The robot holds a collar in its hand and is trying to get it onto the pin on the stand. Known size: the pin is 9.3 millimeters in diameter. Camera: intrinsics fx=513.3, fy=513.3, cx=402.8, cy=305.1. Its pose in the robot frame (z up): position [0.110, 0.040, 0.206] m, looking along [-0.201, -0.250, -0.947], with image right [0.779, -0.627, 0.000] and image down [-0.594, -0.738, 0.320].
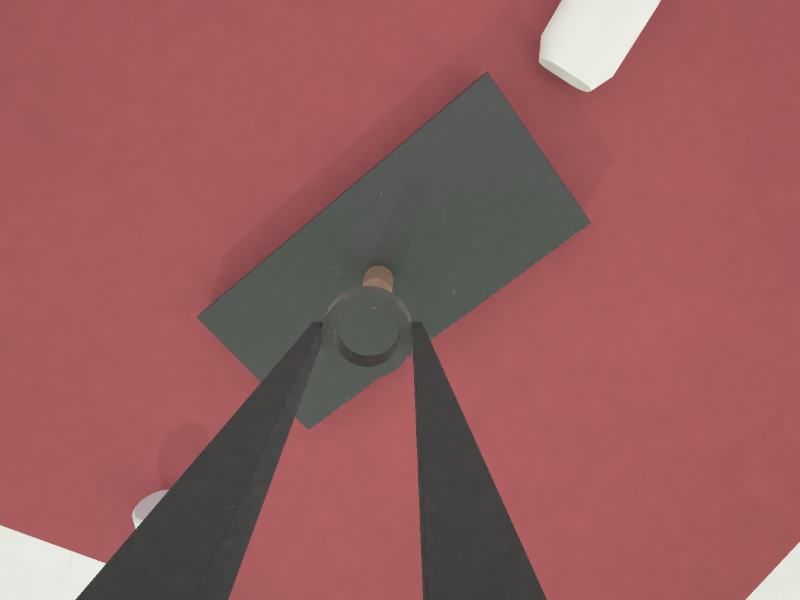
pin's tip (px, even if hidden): (376, 295)
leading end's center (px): (368, 327)
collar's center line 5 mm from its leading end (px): (367, 335)
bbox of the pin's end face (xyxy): [366, 286, 385, 304]
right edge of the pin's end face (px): (385, 297)
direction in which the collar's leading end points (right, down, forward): [0.00, -0.32, 0.95]
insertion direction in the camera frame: [0.00, -0.32, 0.95]
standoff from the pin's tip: 25.5 mm
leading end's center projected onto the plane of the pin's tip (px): (374, 295)
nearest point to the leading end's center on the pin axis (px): (370, 327)

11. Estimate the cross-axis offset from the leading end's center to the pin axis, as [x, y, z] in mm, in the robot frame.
[0.4, -0.4, 0.0]

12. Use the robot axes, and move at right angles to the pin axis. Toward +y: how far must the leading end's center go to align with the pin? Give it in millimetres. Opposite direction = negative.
-0.4

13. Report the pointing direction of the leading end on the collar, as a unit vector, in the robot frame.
[0.00, 0.00, -1.00]

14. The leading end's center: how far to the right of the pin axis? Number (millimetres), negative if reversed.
-0.5

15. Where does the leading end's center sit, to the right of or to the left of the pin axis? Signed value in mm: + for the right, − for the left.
-0.5
